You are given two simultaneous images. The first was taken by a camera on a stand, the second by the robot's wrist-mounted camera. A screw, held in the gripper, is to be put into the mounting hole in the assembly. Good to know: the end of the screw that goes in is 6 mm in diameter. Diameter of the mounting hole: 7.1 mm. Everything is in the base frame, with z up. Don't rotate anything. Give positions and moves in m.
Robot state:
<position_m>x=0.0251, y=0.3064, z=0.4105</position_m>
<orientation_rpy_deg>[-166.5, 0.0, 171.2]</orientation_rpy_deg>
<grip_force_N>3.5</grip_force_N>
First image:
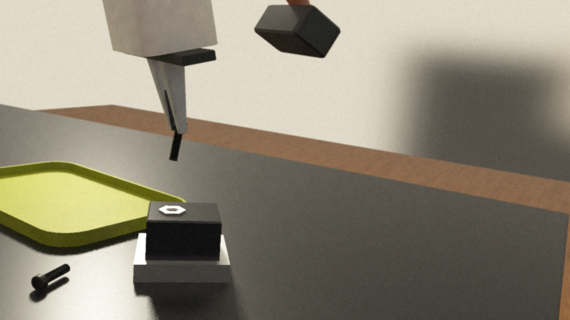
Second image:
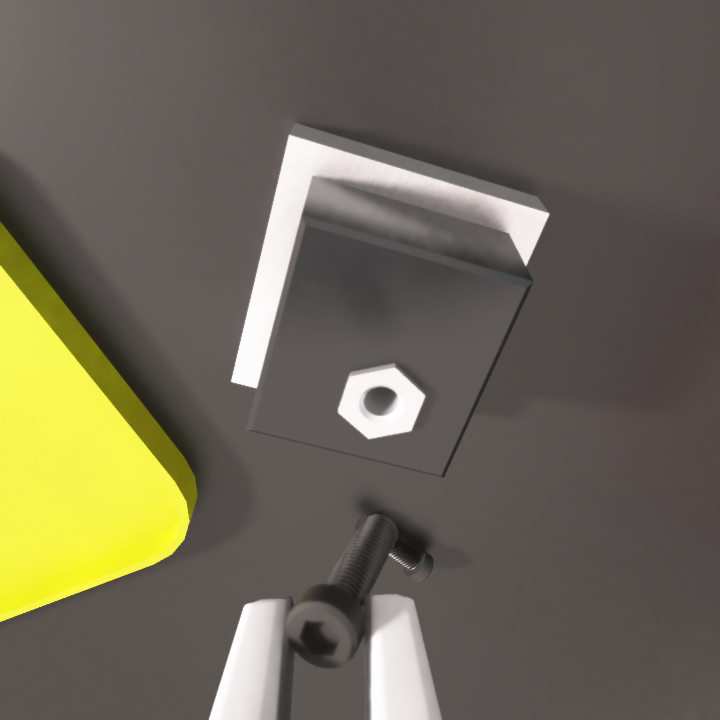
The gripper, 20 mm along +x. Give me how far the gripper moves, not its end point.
x=0.0200, y=0.0000, z=0.0000
